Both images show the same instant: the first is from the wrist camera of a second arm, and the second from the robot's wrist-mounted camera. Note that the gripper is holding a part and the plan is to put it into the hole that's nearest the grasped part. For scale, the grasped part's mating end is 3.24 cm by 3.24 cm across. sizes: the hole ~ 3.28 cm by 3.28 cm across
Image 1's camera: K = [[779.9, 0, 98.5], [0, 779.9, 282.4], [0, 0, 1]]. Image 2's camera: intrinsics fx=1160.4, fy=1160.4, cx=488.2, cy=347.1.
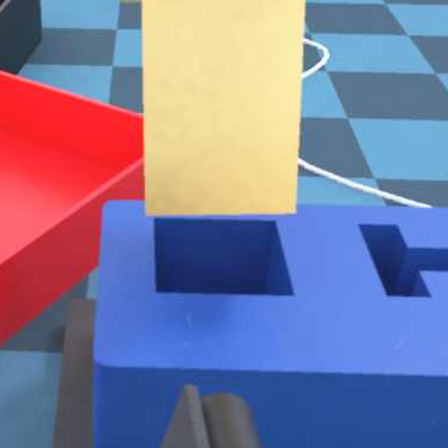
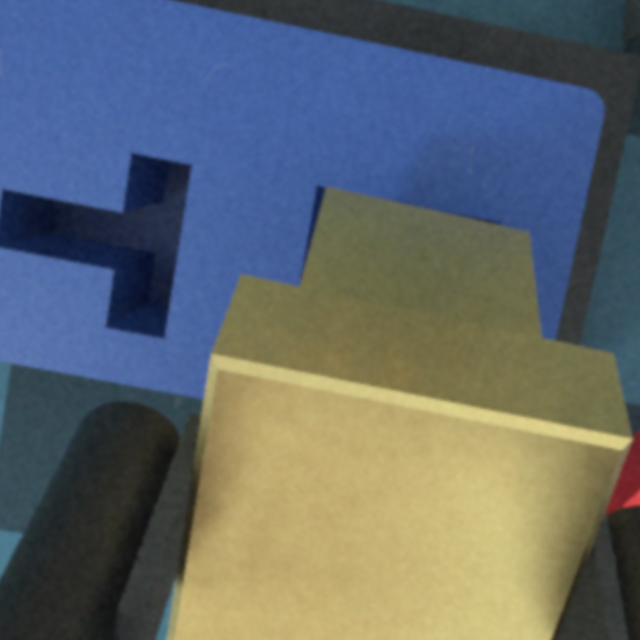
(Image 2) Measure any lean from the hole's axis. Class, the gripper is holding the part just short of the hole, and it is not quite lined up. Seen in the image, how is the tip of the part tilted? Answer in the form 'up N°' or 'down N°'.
up 19.5°
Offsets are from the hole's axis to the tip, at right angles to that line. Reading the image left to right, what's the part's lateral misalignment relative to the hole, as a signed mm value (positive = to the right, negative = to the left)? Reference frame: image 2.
+3.2 mm
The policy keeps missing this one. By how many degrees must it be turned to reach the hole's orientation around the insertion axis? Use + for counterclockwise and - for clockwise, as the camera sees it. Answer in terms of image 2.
2.1°
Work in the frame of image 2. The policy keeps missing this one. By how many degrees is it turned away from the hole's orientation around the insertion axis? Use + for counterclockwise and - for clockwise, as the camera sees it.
-2.1°
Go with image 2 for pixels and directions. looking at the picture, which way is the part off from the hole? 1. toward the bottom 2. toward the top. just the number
2
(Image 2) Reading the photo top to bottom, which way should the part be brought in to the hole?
Toward the bottom
